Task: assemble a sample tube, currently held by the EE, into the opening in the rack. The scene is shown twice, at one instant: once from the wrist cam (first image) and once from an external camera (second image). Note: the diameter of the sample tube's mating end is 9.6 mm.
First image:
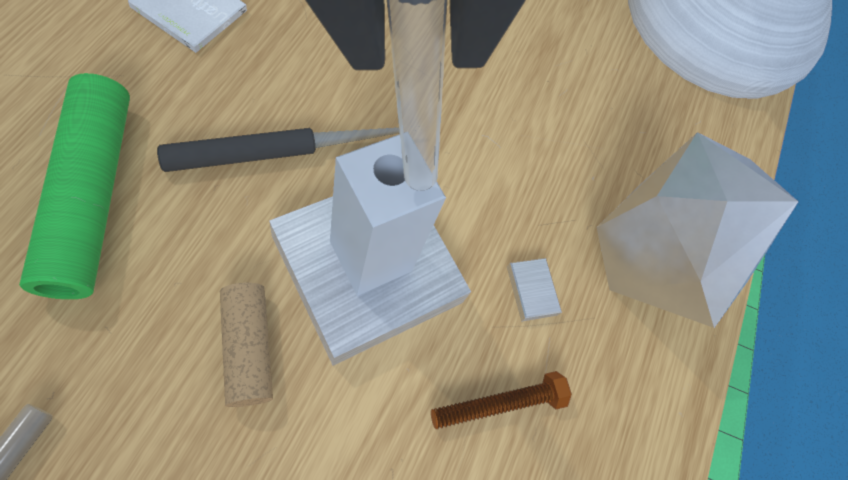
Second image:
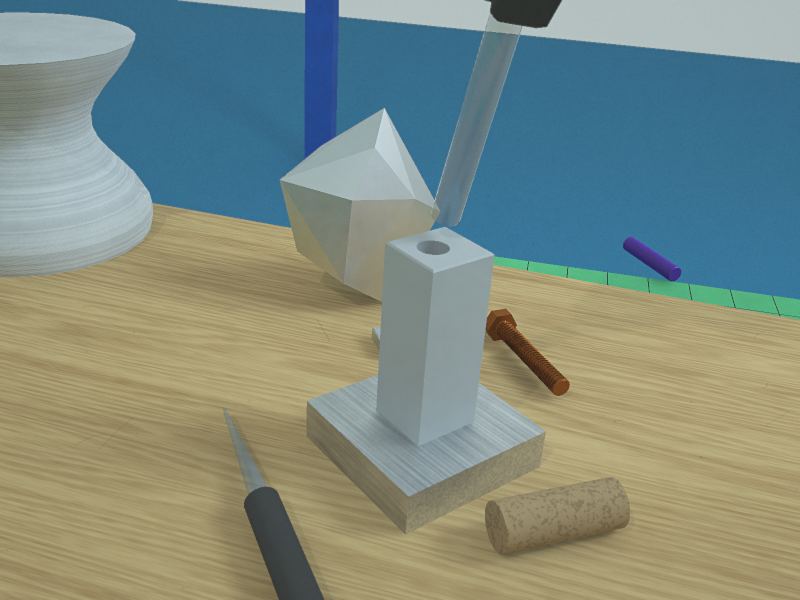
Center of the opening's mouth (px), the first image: (391, 170)
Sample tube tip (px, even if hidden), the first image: (420, 176)
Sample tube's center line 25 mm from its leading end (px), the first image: (420, 138)
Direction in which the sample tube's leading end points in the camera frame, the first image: [0.00, 0.26, 0.97]
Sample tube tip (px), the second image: (444, 218)
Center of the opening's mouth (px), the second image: (433, 247)
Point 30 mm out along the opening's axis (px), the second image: (440, 155)
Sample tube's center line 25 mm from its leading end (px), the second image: (466, 149)
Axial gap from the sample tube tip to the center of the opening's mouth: 6.4 mm
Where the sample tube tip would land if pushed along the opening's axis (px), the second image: (443, 236)
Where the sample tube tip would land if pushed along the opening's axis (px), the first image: (417, 186)
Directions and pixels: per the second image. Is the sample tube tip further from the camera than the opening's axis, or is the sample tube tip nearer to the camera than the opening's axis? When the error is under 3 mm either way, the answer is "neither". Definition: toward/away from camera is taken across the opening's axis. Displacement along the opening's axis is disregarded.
Further
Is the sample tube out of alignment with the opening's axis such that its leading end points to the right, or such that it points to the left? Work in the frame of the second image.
Left
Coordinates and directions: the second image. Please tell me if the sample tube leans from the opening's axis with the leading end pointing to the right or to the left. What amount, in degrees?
10° left
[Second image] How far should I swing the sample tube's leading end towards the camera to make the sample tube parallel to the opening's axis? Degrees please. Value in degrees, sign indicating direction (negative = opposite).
8
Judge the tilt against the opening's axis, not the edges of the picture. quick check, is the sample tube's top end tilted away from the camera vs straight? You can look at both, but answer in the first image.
no
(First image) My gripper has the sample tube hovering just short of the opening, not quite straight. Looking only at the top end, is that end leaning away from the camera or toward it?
Toward the camera.
